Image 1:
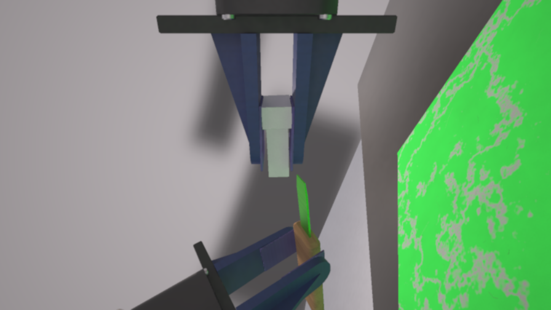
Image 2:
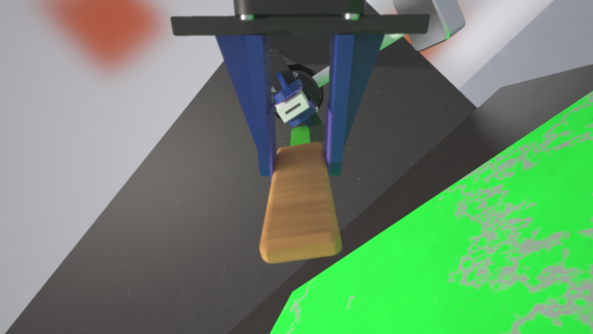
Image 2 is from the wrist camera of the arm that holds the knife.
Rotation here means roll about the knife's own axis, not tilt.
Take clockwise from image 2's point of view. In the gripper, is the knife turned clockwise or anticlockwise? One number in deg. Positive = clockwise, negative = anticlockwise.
-10
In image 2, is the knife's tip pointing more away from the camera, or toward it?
away
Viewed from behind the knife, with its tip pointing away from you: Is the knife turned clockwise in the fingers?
no
